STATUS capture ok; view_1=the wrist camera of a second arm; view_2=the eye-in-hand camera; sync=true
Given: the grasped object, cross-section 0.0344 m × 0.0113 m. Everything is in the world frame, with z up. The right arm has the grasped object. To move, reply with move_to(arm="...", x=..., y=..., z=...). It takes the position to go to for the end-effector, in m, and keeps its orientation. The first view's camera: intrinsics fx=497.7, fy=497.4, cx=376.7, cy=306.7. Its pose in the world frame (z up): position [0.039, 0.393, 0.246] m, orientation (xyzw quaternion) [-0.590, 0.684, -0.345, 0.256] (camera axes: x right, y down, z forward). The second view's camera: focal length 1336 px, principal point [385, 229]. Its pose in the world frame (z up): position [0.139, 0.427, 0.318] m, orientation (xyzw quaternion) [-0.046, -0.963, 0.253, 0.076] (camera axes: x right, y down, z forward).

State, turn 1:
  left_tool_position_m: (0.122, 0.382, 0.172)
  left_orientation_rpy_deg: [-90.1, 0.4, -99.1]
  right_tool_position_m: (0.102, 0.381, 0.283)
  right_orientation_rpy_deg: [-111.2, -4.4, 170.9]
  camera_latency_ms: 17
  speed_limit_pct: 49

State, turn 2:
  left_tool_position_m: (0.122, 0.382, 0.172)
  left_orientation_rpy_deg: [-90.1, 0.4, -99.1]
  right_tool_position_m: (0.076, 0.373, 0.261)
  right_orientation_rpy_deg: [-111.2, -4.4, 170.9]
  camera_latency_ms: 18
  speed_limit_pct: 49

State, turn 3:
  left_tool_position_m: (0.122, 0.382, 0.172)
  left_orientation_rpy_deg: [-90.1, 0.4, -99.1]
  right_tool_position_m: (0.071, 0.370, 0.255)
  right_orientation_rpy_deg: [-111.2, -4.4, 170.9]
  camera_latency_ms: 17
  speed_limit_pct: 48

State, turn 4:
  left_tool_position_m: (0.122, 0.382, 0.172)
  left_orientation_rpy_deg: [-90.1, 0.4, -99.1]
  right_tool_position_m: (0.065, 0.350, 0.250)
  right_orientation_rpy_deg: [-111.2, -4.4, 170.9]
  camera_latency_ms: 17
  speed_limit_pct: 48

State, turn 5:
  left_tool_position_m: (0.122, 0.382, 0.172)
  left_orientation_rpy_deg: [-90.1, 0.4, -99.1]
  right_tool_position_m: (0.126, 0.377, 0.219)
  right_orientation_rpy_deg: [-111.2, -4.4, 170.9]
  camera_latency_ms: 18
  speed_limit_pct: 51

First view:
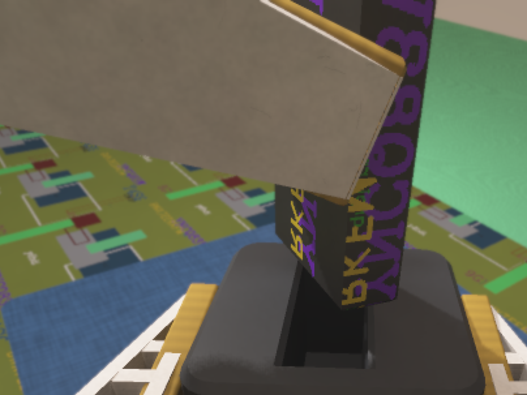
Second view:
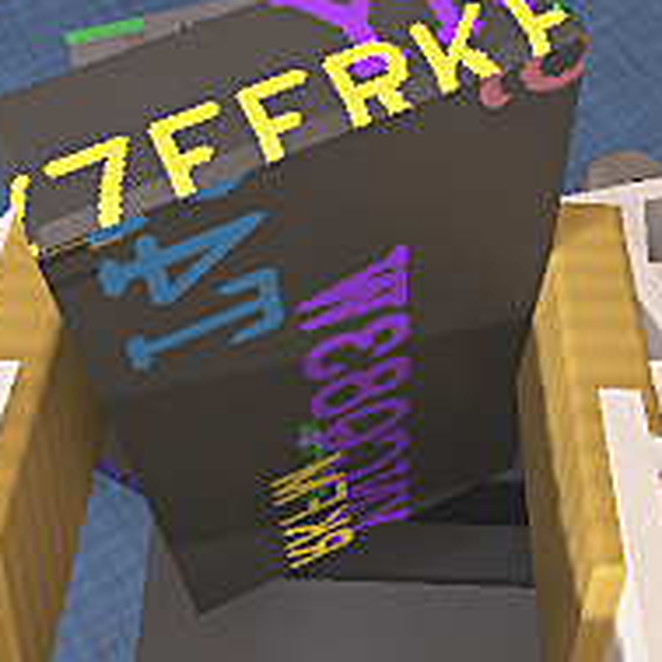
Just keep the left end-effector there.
move_to(arm="left", x=0.122, y=0.382, z=0.172)
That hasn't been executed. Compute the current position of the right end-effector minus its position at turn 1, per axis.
(0.024, -0.004, -0.064)
